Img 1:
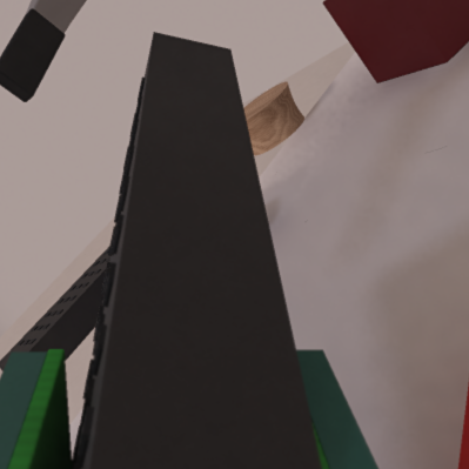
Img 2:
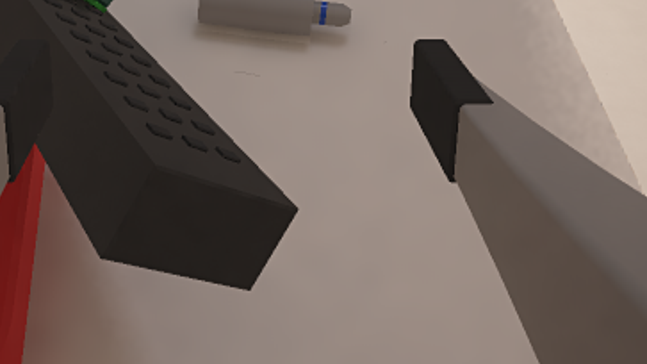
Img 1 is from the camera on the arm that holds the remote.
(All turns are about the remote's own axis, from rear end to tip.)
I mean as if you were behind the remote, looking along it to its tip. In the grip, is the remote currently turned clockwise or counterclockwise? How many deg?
Clockwise, 12.8 deg
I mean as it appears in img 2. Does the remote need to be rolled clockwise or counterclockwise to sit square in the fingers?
Clockwise
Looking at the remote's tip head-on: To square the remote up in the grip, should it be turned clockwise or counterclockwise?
Clockwise
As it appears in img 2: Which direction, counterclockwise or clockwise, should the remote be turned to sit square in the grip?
Clockwise
